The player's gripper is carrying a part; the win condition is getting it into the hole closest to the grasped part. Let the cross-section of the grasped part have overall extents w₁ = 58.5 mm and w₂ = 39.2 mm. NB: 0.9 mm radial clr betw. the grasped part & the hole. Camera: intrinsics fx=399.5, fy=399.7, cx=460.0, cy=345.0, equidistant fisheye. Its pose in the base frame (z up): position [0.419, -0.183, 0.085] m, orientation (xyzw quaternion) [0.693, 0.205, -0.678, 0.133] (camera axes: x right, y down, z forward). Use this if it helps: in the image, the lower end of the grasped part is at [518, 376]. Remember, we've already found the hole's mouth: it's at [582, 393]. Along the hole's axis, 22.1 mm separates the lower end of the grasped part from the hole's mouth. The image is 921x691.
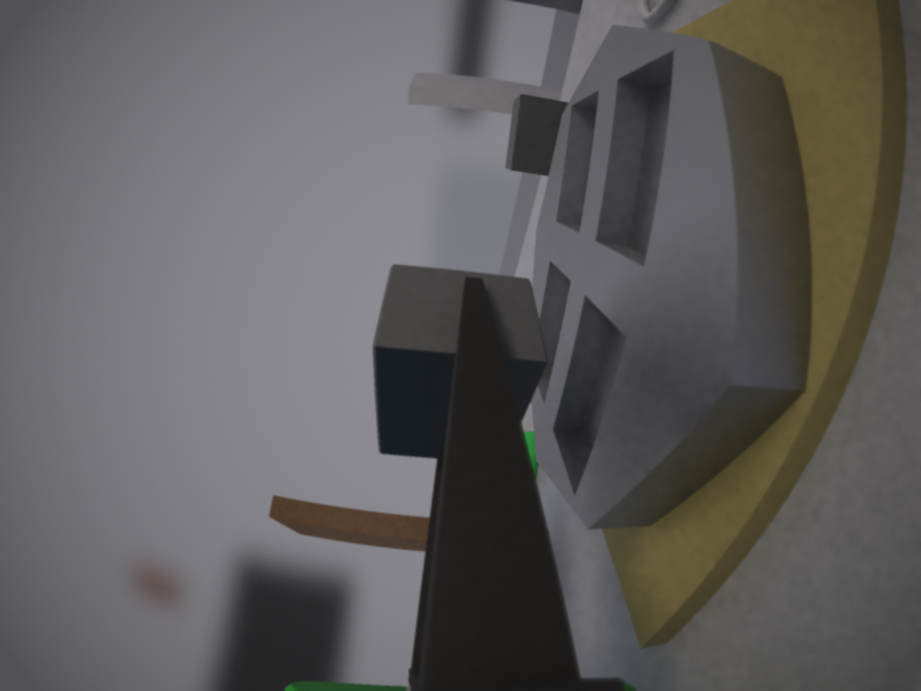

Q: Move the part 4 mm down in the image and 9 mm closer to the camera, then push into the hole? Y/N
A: No. Swing the part's back end 3 degrees farther from the camera, pivoting on its leading end. Turn it 21 degrees counterclockwise, as seen from its back end. Then make that move, and guide it straight in.
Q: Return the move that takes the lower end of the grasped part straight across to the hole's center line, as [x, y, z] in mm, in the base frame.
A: [9.7, 0.8, 0.0]
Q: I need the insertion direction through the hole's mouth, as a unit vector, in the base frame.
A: [0.00, 0.00, -1.00]
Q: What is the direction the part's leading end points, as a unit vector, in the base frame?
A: [-0.04, -0.02, -1.00]
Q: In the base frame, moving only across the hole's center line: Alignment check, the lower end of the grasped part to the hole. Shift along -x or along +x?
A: +x
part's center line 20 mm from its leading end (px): [463, 371]
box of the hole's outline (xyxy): [552, 294, 626, 496]
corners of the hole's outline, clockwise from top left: [584, 294], [626, 337], [574, 496], [552, 429]
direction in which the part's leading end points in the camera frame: [0.99, 0.09, 0.09]
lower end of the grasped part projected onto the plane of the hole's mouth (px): [575, 380]
